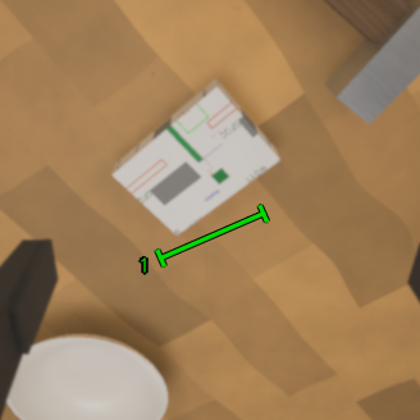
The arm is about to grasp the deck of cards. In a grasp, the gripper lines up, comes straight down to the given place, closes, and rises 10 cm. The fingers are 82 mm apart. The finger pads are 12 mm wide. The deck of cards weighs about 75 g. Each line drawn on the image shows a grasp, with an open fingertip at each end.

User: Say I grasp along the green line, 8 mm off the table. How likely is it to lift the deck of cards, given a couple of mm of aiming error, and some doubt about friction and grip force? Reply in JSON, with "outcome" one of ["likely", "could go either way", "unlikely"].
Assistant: {"outcome": "unlikely"}
